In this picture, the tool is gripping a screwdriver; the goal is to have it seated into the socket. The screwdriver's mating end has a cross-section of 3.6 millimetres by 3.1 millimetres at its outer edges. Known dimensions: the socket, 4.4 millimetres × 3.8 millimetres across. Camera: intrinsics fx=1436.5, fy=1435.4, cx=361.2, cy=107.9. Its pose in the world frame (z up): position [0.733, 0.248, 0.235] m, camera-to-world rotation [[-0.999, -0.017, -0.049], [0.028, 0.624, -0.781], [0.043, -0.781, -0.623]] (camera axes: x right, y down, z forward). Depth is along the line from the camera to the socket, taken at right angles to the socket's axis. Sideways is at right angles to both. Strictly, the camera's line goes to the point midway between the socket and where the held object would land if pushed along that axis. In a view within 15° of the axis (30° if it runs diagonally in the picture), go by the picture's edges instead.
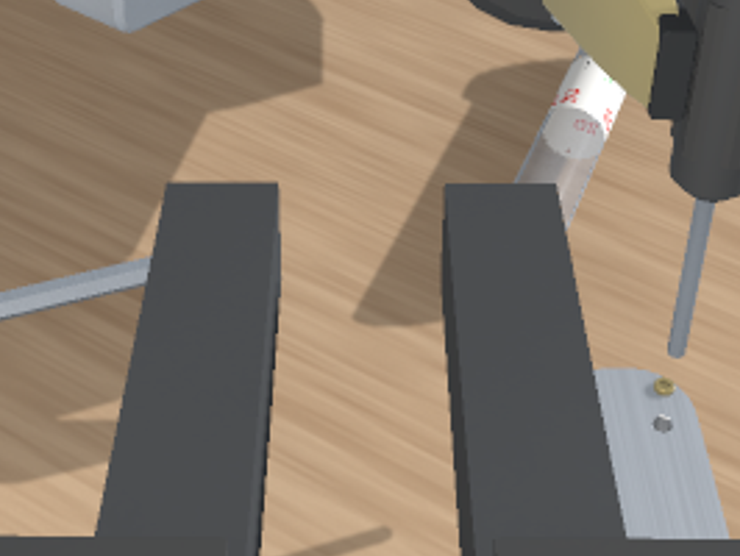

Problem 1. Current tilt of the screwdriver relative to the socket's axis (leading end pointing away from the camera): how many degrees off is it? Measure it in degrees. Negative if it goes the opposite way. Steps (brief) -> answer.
Leading end at (675, 353)
50 mm back along its center line: (716, 142)
If it were straight, that would be at (727, 156)
The difference has a component of 11.2 px away from the camera
At about 3.57 px/mm, that's 11.2 / 3.57 = 3.1 mm
Its back end leans asin(3.1 / 50) = 4° that way, so its leading end points toward the camera
Answer: -4
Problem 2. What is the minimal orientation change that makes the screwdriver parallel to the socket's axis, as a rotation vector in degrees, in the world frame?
[-4, -1, 0]
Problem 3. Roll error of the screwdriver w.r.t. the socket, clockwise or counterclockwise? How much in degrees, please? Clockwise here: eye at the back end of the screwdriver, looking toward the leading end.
Unclear from this view: somewhere between 24° clockwise and 25° counterclockwise. I'd look again from closer, or from another side.
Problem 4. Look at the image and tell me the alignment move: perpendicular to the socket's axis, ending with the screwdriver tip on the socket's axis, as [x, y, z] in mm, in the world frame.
[-1.4, -0.7, 0.0]
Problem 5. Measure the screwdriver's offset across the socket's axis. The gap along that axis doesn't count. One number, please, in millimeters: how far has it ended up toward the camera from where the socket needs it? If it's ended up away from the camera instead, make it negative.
+1.1 mm
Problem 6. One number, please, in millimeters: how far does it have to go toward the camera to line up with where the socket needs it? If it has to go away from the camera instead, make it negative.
-1.1 mm
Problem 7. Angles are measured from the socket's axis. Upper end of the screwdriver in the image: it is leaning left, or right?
left
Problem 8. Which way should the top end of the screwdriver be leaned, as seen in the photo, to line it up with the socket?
Right
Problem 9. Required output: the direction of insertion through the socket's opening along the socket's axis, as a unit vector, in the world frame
[0.00, 0.00, -1.00]
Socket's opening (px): (662, 423)
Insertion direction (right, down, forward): [-0.04, 0.78, 0.62]
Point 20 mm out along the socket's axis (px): (680, 357)
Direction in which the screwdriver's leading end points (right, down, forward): [-0.02, 0.83, 0.56]
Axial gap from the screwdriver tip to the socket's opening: 22.0 mm
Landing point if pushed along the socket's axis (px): (656, 426)
